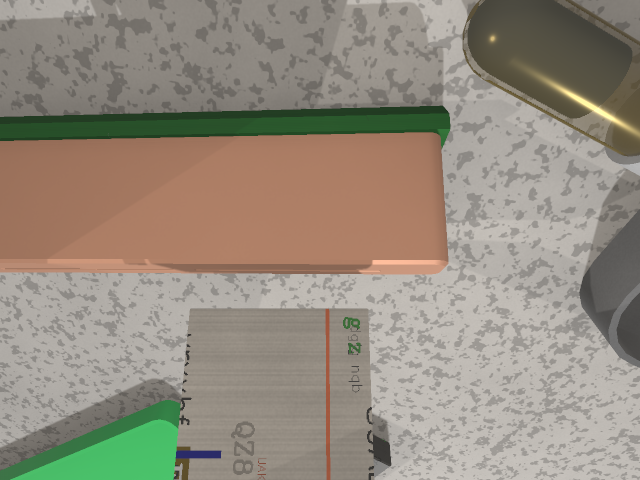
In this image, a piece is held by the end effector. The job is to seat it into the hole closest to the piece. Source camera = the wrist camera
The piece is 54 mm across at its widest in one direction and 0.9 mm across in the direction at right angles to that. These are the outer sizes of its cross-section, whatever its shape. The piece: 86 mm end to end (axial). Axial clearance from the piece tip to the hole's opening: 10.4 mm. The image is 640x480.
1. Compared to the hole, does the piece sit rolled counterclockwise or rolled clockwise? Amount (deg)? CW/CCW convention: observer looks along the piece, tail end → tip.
clockwise, 4°
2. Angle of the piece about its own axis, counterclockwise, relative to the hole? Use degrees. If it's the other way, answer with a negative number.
-4
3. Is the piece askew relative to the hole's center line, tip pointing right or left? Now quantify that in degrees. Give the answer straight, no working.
left, 1°
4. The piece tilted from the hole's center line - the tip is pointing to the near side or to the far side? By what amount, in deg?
far side, 3°
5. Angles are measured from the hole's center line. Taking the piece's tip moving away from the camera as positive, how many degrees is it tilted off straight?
3°
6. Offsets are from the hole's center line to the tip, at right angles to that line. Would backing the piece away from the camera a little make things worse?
Yes
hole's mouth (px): (285, 270)
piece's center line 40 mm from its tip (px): (274, 454)
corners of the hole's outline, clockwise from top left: (196, 269), (376, 270), (376, 271), (198, 270)
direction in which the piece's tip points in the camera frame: [0.00, -0.95, 0.31]
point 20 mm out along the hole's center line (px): (282, 340)
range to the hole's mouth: 12.4 cm
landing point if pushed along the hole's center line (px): (280, 275)
